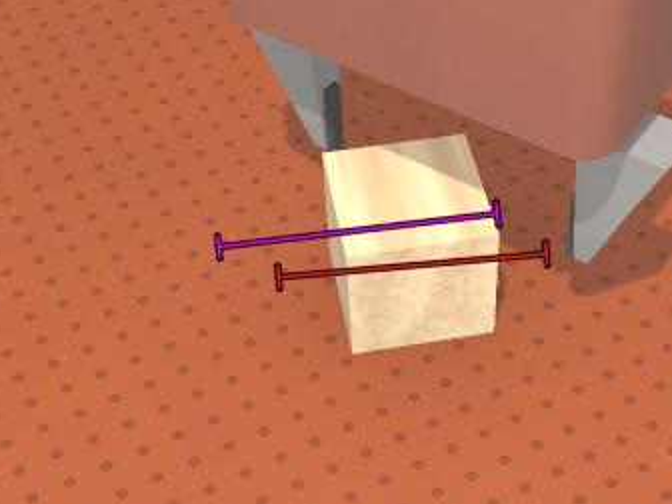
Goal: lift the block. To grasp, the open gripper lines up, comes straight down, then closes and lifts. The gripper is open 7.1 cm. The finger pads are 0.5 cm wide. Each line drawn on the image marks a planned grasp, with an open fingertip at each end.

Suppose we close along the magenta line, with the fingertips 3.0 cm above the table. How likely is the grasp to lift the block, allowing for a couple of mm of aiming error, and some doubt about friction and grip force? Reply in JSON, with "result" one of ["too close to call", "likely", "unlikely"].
{"result": "likely"}
